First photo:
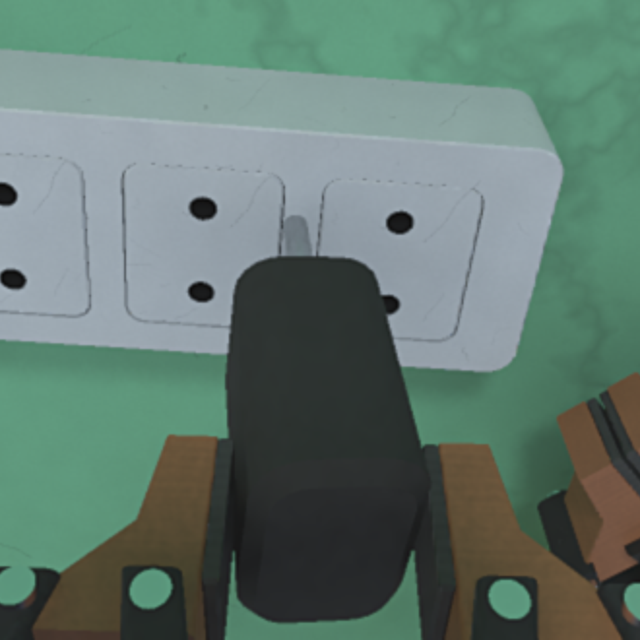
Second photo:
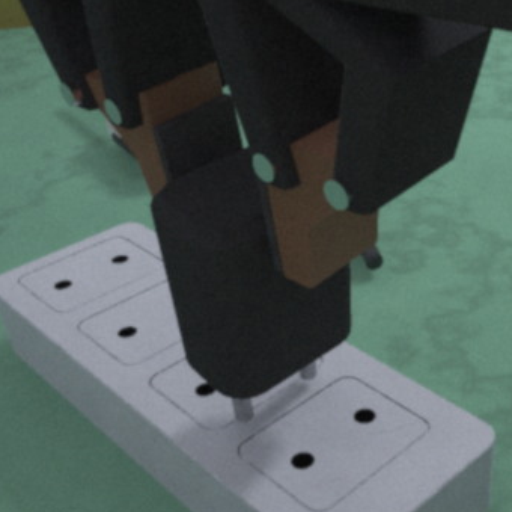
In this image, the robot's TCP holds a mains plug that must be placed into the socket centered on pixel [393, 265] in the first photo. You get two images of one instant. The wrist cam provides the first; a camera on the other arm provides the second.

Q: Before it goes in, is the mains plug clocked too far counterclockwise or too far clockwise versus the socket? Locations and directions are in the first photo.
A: clockwise
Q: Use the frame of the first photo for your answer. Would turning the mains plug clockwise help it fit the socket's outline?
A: No.
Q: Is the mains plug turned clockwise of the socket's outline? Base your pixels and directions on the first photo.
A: Yes.
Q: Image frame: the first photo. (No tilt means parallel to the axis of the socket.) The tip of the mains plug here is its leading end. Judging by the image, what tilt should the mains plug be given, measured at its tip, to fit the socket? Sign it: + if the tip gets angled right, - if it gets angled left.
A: 6.9°
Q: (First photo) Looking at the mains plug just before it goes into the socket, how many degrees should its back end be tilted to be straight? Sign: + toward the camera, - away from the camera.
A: +4.6°
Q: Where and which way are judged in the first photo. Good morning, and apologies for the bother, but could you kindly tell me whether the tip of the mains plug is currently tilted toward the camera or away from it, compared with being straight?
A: Toward
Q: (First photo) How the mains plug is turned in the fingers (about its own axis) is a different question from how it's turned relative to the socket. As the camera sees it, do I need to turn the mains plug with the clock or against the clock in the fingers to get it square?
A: against
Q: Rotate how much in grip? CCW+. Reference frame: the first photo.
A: +5.4°
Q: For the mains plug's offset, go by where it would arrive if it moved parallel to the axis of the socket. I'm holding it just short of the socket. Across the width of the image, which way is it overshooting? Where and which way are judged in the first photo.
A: To the left.
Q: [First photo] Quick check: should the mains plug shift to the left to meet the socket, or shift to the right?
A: It should shift to the right.
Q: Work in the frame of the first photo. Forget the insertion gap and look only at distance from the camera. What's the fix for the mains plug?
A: Move it away from the camera.
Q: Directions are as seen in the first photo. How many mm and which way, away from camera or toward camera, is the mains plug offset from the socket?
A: 2.2 mm toward the camera.
